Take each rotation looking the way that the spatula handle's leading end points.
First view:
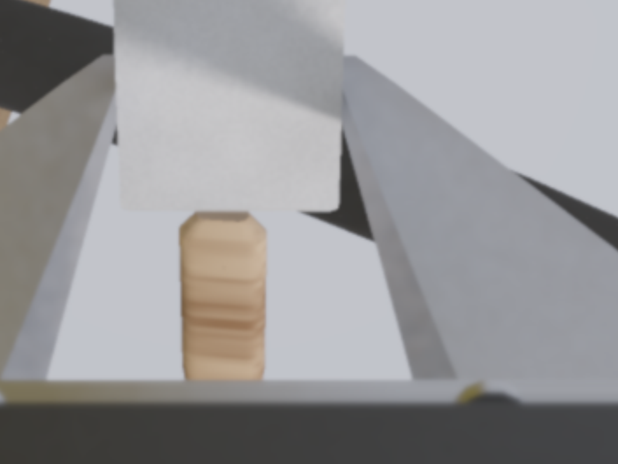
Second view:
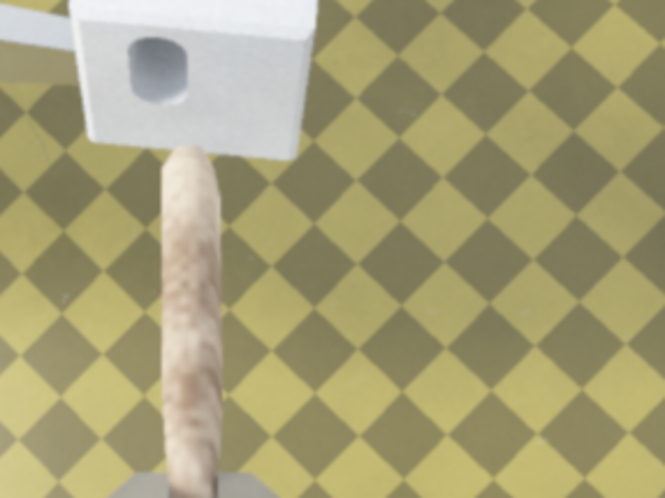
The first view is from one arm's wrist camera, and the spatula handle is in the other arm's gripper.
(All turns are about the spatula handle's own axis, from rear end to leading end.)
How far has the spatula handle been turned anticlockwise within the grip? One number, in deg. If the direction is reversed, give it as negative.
6
